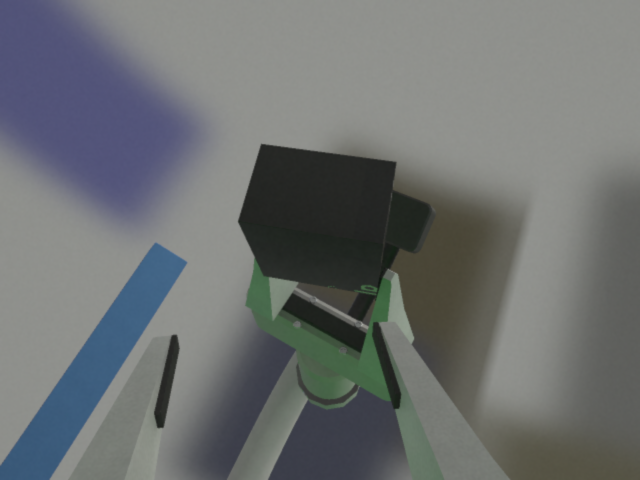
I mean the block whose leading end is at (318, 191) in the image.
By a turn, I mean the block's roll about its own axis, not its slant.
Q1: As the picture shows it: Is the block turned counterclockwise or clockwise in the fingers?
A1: counterclockwise
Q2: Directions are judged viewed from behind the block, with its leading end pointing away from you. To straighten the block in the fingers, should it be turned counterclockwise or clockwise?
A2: counterclockwise
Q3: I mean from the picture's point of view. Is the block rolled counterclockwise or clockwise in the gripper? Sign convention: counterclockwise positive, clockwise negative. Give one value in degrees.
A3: 19
